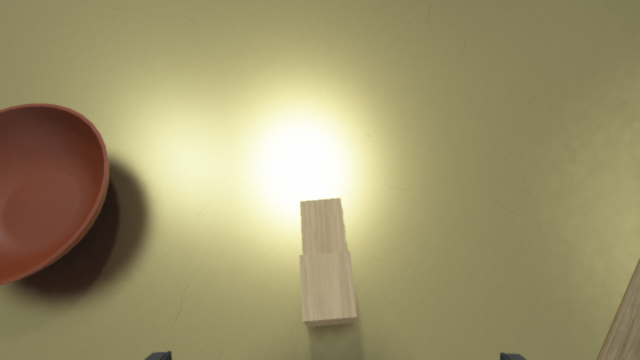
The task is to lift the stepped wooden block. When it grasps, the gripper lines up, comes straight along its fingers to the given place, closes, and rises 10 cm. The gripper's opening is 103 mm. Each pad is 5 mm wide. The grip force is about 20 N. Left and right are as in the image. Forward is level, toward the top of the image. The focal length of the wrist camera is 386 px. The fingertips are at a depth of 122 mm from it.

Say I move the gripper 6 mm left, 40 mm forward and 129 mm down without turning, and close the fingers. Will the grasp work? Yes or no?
Yes
